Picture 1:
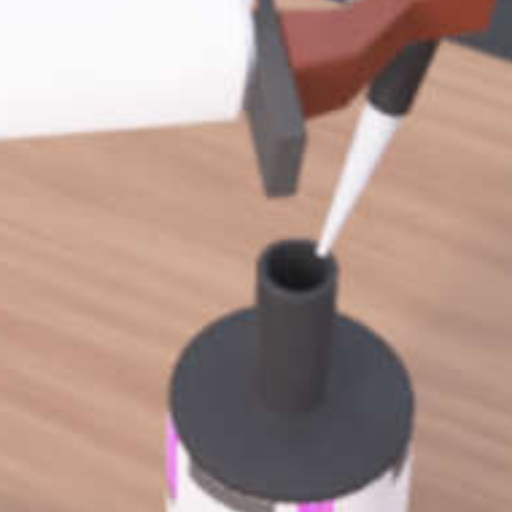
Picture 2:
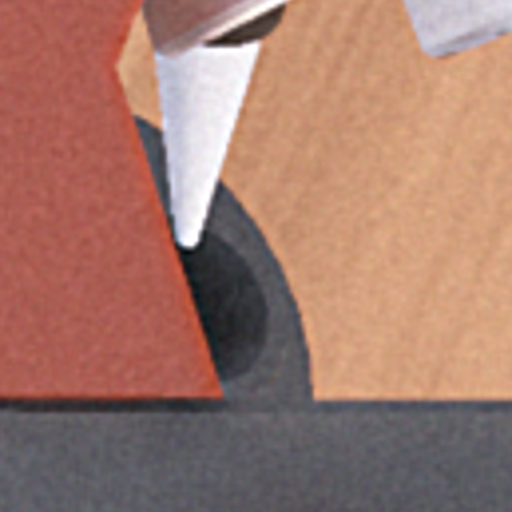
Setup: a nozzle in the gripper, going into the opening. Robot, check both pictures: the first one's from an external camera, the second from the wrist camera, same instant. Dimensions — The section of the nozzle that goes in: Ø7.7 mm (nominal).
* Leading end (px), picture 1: (321, 253)
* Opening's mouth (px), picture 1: (297, 267)
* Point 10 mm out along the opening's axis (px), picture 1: (299, 235)
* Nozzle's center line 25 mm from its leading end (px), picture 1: (363, 157)
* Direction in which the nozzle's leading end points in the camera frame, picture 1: [-0.28, 0.85, 0.45]
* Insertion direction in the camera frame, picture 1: [0.05, 0.75, 0.66]
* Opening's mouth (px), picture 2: (184, 300)
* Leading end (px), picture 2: (186, 237)
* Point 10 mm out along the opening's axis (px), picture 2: (227, 293)
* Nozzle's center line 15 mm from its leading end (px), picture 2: (193, 152)
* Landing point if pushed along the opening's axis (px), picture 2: (171, 241)
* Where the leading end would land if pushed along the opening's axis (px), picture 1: (320, 265)

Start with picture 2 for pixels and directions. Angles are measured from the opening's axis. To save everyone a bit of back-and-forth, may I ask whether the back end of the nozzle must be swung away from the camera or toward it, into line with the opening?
Away

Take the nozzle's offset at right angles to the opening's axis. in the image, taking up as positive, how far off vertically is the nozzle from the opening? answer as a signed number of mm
+4.8 mm

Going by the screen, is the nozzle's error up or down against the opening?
The error is up on the screen.

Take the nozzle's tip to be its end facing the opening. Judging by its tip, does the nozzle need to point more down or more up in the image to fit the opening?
up

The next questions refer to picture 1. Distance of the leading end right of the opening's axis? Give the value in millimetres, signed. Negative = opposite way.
+4.8
